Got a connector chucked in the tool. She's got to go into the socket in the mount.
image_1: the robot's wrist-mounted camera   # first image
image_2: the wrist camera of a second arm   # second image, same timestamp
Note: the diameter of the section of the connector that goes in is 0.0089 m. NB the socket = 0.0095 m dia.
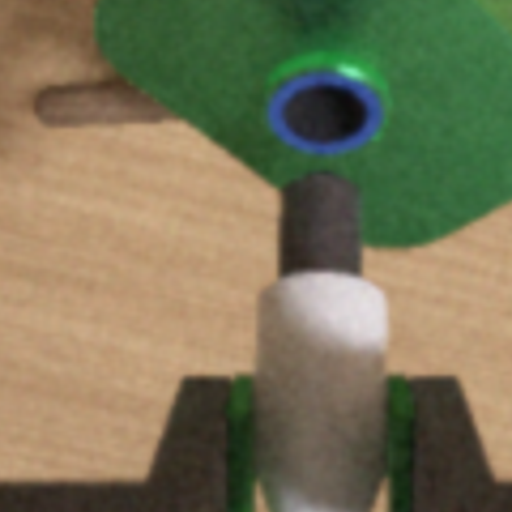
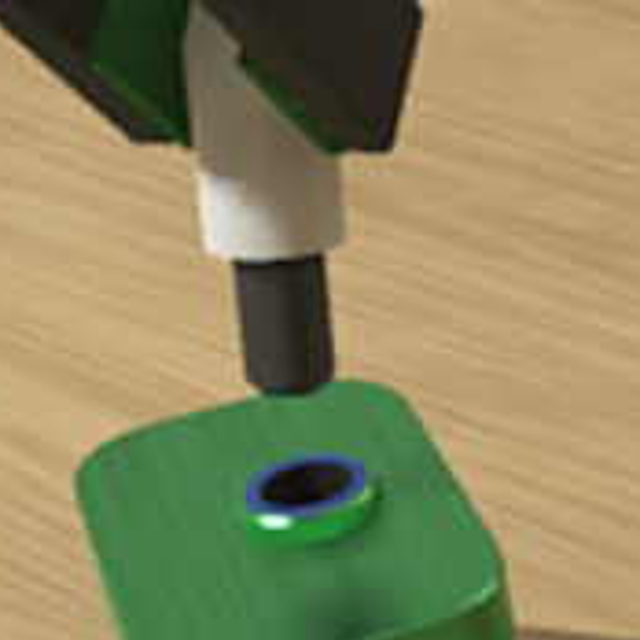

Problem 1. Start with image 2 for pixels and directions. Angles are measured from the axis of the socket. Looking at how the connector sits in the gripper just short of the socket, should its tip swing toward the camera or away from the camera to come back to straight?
Its tip should swing 11° away from the camera.

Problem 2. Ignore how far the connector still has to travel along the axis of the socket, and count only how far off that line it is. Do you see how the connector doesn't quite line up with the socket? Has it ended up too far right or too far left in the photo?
It's ended up too far right.

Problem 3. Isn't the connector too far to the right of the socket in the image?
Yes

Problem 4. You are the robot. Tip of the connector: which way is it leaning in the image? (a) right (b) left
b

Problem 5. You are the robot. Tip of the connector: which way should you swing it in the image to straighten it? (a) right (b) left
a
